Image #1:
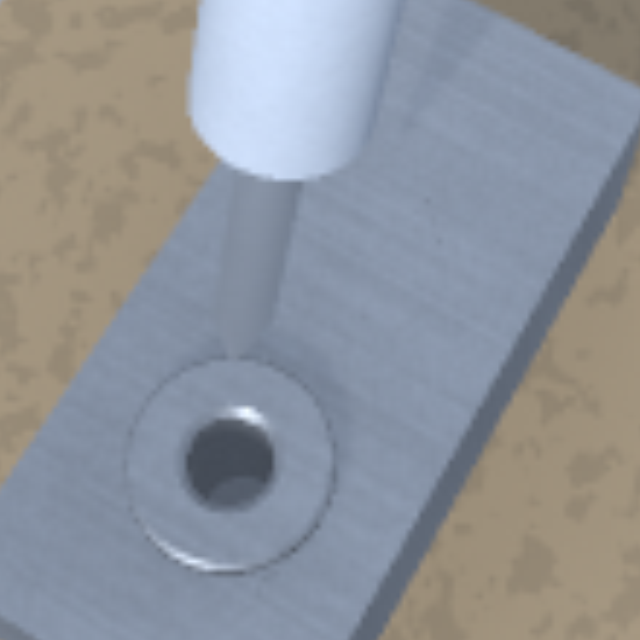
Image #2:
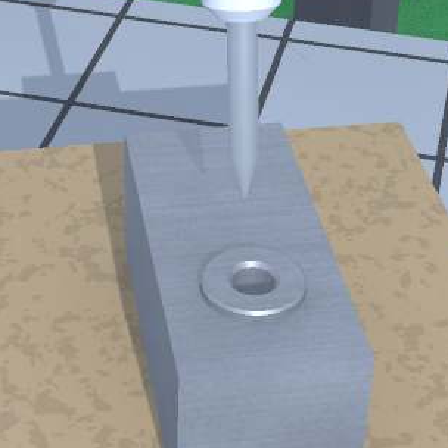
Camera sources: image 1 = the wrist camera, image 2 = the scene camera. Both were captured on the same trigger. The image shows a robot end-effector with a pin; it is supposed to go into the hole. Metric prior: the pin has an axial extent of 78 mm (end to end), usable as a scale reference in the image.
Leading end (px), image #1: [233, 358]
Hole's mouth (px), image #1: [229, 458]
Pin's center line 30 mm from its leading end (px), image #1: [286, 83]
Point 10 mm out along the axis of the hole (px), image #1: [222, 421]
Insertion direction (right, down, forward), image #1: [-0.02, 0.50, 0.86]
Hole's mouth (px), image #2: [253, 278]
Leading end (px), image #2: [244, 196]
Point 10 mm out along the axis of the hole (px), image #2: [256, 223]
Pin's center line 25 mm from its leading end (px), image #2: [241, 25]
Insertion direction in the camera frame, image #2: [-0.03, 0.85, 0.53]
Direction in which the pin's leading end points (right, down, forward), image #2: [0.02, 0.96, 0.28]
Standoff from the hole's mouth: 12.2 mm
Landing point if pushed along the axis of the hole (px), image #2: [240, 263]
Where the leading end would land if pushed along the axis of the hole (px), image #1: [242, 408]
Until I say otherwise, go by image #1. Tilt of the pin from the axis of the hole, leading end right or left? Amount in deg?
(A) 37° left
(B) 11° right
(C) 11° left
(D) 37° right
C
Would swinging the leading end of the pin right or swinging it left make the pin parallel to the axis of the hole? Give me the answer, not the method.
Right
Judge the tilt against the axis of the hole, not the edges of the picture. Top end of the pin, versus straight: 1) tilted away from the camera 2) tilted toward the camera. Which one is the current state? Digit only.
1
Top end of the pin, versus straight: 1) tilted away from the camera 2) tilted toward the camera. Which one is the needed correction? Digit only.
2
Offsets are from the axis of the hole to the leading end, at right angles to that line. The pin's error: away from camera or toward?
Away from the camera.
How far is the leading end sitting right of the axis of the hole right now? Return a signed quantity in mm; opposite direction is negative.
1.6
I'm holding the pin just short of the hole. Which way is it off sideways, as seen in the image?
Right.
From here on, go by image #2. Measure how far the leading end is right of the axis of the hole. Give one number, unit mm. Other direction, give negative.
-2.0
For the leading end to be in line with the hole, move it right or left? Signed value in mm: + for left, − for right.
-2.0
